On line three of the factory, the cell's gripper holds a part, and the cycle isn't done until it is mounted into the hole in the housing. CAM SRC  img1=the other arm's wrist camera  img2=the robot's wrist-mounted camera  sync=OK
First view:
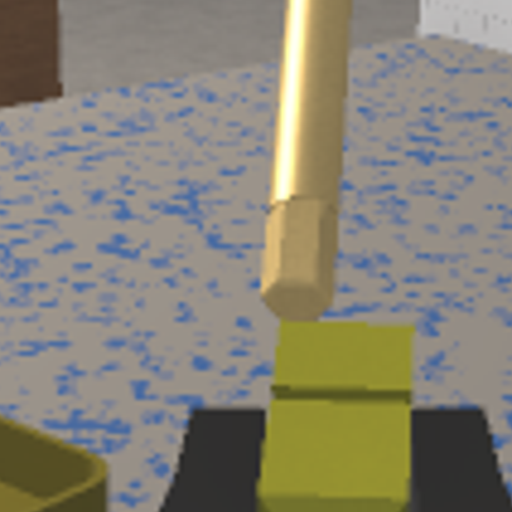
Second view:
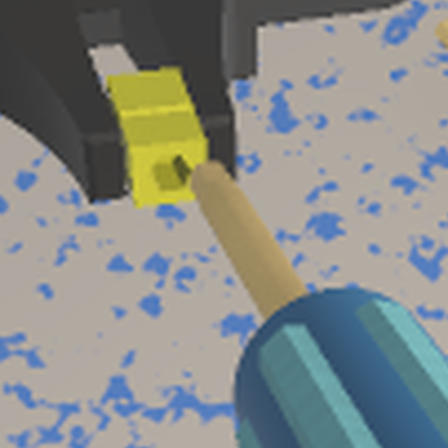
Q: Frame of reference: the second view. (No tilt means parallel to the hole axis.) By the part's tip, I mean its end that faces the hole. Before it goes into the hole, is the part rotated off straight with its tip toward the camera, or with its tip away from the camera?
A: It's rotated with its tip away from the camera.

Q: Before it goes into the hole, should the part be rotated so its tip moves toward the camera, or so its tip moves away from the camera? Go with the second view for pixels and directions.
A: It should be rotated so its tip moves toward the camera.

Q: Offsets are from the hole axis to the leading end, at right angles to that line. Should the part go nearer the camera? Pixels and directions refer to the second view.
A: No
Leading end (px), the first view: [296, 303]
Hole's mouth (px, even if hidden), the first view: [346, 371]
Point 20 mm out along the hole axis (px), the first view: [356, 242]
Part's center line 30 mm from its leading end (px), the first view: [314, 67]
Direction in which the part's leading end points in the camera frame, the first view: [-0.05, 0.82, -0.57]
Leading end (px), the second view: [208, 180]
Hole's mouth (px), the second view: [169, 173]
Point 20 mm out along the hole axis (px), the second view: [195, 246]
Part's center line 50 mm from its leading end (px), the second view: [282, 298]
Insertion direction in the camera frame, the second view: [-0.29, -0.67, 0.69]
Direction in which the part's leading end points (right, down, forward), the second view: [-0.29, -0.47, 0.83]
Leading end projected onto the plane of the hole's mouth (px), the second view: [200, 156]
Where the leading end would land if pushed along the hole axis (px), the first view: [291, 349]

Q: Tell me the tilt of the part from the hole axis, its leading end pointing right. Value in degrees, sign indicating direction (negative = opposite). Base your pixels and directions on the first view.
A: +1
